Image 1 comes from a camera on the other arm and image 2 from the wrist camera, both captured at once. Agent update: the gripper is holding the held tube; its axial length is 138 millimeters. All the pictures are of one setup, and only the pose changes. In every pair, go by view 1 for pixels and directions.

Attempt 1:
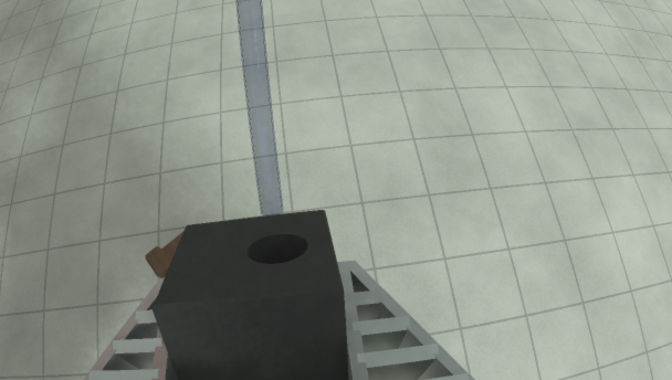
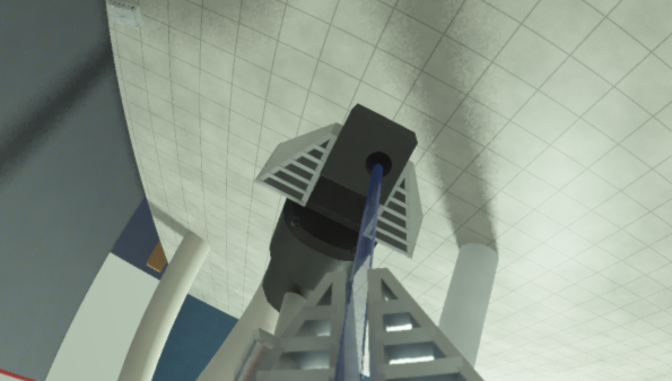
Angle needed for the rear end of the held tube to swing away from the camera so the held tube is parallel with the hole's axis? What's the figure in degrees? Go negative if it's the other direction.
0
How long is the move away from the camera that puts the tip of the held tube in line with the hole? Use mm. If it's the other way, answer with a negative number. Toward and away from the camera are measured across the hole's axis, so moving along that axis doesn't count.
0.0
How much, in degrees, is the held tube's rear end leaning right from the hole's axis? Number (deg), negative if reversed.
0
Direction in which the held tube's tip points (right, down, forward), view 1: [0.06, 0.87, 0.48]
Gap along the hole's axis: 7.7 mm

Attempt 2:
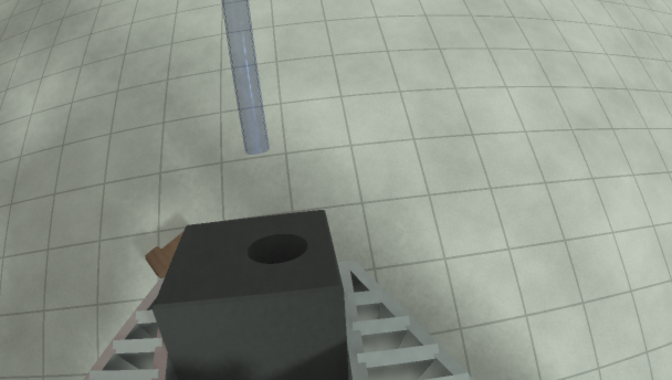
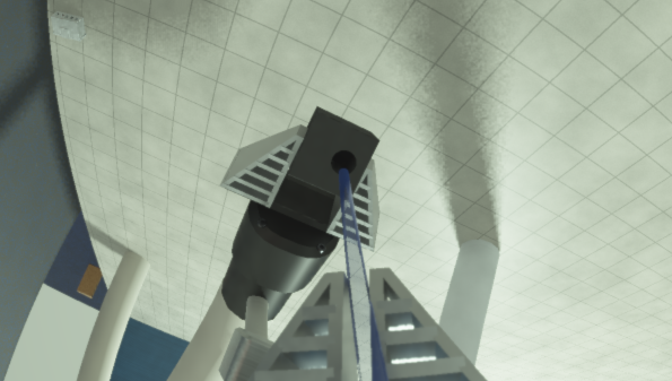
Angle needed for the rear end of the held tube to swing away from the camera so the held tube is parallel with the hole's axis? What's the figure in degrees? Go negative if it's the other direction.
1
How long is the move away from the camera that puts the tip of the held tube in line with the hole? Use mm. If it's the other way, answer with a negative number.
1.0
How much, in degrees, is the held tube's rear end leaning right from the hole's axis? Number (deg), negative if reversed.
-2
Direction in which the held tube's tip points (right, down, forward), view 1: [0.09, 0.86, 0.50]
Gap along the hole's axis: 19.9 mm
